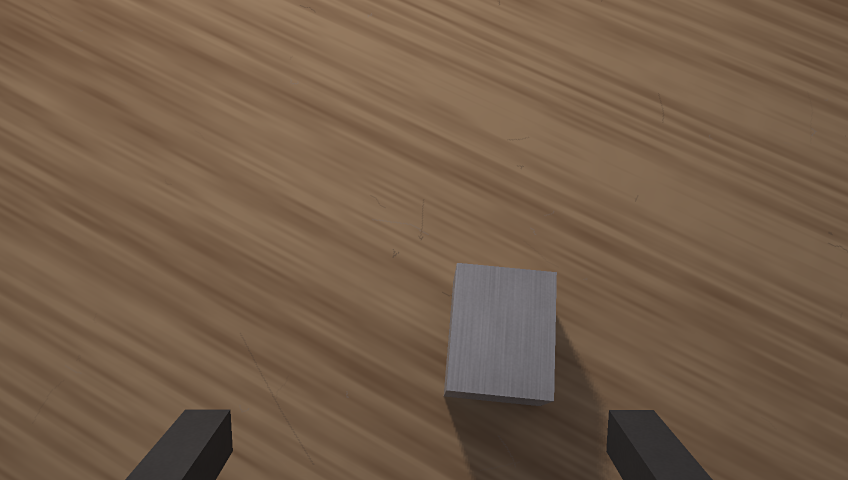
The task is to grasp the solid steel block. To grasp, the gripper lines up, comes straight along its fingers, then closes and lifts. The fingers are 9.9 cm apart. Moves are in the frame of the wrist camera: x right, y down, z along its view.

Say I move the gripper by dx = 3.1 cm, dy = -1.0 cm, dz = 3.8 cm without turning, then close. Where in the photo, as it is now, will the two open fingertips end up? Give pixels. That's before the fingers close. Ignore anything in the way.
(364, 360) and (663, 361)

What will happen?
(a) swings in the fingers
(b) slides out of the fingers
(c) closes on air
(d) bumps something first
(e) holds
c
